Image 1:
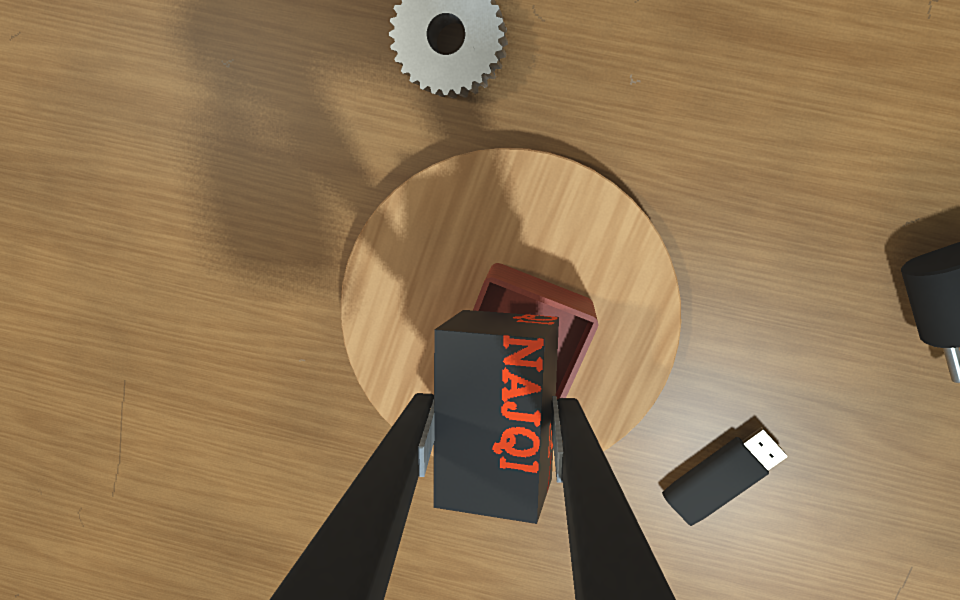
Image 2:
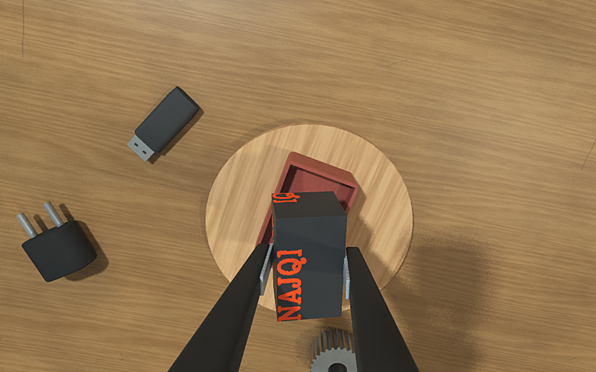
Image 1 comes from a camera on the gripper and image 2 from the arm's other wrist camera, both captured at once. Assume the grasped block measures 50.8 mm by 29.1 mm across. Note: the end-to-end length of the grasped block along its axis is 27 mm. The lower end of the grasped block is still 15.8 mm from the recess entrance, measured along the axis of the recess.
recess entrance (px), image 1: [509, 379]
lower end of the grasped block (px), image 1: [507, 394]
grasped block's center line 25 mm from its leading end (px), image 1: [487, 424]
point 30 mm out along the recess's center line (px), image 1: [502, 419]
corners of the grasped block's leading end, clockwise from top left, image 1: [463, 309], [559, 316], [552, 478], [461, 465]
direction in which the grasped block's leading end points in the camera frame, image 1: [0.26, -0.18, 0.95]
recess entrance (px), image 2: [303, 224]
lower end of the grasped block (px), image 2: [301, 240]
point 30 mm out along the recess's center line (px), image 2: [303, 250]
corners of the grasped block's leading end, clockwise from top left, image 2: [271, 193], [333, 190], [329, 281], [273, 285]
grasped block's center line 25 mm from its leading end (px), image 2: [310, 268]
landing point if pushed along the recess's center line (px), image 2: [302, 227]
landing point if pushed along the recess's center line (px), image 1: [511, 375]
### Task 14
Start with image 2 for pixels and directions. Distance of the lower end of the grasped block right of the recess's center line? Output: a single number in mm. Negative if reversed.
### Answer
-0.6
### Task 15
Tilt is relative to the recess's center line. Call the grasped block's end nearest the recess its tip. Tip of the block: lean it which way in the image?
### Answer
Right
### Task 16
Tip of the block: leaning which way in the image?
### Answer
Left
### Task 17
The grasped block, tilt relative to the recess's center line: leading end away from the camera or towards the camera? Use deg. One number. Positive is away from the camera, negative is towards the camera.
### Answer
-4
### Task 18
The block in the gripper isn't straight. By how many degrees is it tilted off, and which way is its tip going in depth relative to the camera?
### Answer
4°, tip toward the camera
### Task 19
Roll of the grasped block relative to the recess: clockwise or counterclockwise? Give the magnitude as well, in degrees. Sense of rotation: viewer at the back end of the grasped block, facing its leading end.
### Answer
counterclockwise, 20°
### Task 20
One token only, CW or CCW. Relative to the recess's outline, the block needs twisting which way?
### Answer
CW
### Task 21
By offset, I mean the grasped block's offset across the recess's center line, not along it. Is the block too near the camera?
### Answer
No
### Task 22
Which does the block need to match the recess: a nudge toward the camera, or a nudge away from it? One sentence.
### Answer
It needs a nudge toward the camera.
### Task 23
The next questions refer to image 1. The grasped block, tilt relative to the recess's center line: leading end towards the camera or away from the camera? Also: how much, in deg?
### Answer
away, 3°
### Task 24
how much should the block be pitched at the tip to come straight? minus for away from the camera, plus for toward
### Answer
+3°
